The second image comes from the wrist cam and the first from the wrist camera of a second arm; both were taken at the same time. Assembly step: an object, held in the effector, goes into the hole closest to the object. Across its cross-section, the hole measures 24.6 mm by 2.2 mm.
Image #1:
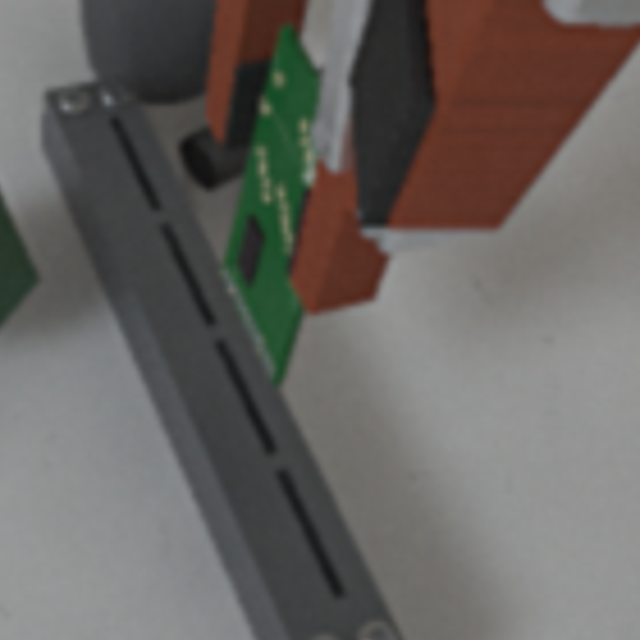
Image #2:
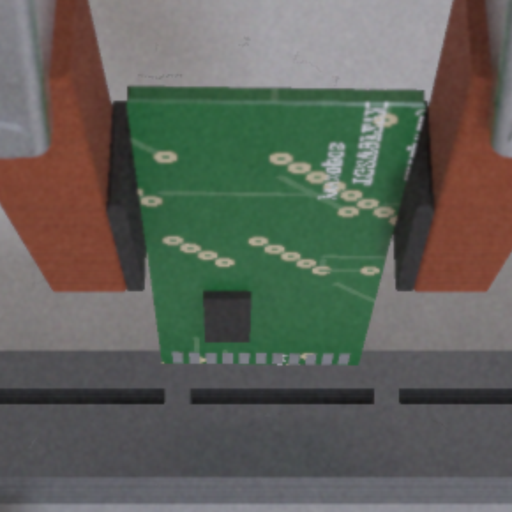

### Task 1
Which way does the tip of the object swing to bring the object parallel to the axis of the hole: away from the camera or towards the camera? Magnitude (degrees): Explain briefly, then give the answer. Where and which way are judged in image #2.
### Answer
If it were straight, the object would be seen about 18° from end-on
It's seen about 20° from end-on
Its top leans 20 - 18 = 2° away from the camera, so its tip points towards the camera
=> 2° away
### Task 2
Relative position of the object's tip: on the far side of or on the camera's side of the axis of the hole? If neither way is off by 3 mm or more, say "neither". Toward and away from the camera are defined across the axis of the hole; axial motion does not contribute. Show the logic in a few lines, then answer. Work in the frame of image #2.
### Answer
Image #2: tip at (260, 358), hole at (282, 396)
Image #1: tip at (250, 328), hole at (245, 395)
Let g be the gap along the axis, d the offset away from image #2's camera, and s the offset to the right in image #2
s ≈ -2.8 mm
In image #2 it looks 4.5 mm out along the axis: 0.29 g + 0.96 d + 0.03 s = 4.5
In image #1 it looks 11.1 mm out along the axis: 0.59 g + 0.42 d - 0.69 s = 11.1
Solving: g = 15.5 mm, d = 0.1 mm
=> neither
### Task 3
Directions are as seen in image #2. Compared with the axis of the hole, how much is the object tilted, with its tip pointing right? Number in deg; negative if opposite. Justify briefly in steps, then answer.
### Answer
Tip at (260, 358)
50 mm back along its center line: (272, 158)
If it were straight, that would be at (257, 175)
The difference has a component of 15.2 px right
At about 11.46 px/mm, that's 15.2 / 11.46 = 1.3 mm
Its top leans asin(1.3 / 50) = 1° that way, so its tip points left
=> -1
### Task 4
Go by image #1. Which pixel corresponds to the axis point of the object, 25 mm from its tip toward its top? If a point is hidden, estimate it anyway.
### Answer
(276, 234)
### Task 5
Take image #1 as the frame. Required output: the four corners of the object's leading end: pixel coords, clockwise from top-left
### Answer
(220, 274), (228, 272), (282, 385), (273, 387)
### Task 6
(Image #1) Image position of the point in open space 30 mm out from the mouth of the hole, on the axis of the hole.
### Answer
(267, 286)
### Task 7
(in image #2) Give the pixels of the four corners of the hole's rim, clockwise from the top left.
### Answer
(189, 388), (374, 388), (374, 404), (189, 404)
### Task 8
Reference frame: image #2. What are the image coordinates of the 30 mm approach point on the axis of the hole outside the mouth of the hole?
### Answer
(284, 318)
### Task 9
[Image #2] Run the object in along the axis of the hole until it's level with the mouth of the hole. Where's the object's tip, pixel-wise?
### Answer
(261, 395)
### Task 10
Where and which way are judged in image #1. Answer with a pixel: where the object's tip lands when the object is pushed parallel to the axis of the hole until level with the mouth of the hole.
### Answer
(240, 382)
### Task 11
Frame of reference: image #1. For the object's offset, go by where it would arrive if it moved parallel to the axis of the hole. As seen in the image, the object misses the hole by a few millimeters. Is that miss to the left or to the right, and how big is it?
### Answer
To the left, 1.3 mm
